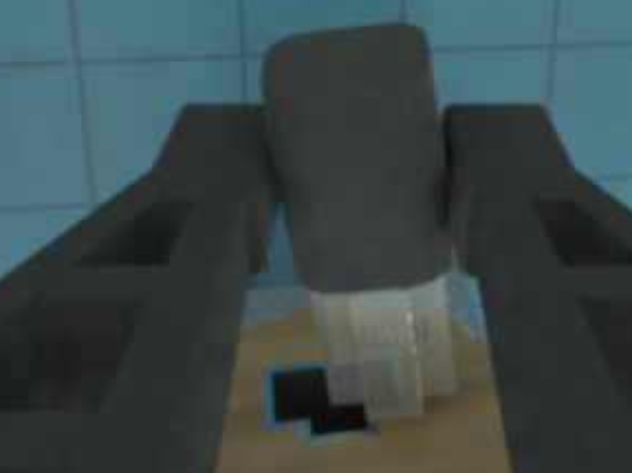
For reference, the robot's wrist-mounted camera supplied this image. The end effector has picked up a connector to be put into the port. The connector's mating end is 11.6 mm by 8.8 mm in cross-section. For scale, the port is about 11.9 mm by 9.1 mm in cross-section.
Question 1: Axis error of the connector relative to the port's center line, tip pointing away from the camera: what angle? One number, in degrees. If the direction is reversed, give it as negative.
+5

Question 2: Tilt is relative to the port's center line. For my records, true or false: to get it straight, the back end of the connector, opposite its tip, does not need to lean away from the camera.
False

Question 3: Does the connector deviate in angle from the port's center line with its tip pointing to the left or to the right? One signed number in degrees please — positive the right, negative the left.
+5

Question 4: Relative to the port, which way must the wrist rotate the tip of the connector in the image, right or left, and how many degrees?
Left, 5 degrees

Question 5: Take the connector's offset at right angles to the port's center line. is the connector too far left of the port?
no

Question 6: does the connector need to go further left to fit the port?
yes

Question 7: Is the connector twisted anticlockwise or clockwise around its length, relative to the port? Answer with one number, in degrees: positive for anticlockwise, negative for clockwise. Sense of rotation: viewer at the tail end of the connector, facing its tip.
-7

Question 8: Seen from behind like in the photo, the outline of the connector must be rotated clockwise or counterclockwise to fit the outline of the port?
counterclockwise

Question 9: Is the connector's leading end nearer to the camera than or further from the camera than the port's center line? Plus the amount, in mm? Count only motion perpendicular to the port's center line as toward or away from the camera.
Nearer, 0.4 mm
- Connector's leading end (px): [393, 374]
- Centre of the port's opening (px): [334, 390]
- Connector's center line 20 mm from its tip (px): [367, 204]
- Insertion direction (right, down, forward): [0.04, 0.93, 0.38]
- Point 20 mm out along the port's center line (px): [322, 211]
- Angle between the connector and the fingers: 82°
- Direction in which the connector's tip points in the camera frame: [0.12, 0.88, 0.45]
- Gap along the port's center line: 1.8 mm
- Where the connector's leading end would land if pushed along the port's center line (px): [393, 389]
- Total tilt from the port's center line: 7°
